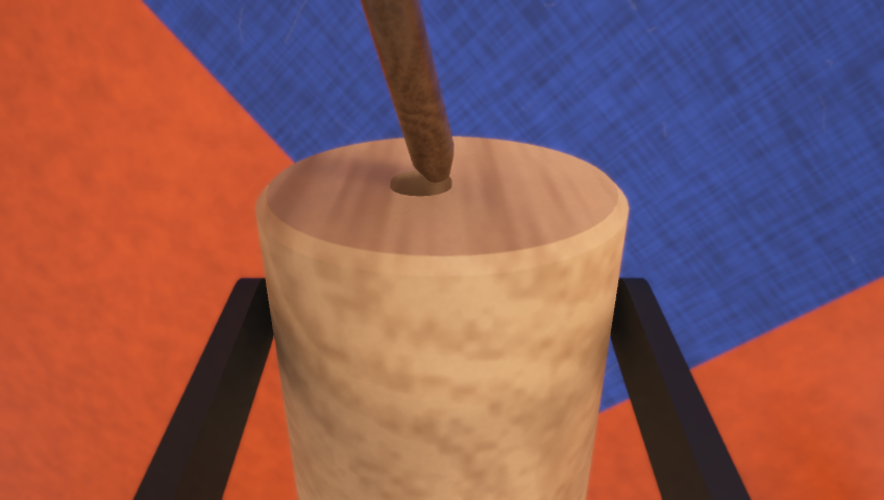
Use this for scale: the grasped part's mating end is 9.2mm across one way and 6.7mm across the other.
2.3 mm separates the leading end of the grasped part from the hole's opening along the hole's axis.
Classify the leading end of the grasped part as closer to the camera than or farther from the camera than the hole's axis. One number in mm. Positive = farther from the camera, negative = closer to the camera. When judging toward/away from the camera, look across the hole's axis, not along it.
-1

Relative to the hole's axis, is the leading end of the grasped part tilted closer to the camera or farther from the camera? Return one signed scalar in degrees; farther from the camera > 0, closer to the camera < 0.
24

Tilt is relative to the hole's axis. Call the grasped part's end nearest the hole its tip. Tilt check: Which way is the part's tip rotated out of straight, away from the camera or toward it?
The tip is rotated 24° away from the camera.

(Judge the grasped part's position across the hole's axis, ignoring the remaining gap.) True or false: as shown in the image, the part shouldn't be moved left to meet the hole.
False

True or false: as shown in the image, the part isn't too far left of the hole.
True

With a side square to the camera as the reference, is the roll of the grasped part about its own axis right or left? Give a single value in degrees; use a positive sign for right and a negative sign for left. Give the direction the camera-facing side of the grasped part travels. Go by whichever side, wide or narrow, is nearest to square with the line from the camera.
-10

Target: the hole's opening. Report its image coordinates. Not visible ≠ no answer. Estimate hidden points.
(421, 182)

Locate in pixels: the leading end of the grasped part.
(438, 170)

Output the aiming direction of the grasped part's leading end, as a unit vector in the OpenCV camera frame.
[0.20, 0.64, 0.75]

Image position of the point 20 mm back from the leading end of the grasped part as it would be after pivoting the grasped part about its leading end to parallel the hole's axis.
(437, 41)

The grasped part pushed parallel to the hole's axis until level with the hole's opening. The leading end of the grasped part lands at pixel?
(438, 183)

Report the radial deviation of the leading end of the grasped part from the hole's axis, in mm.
3 mm
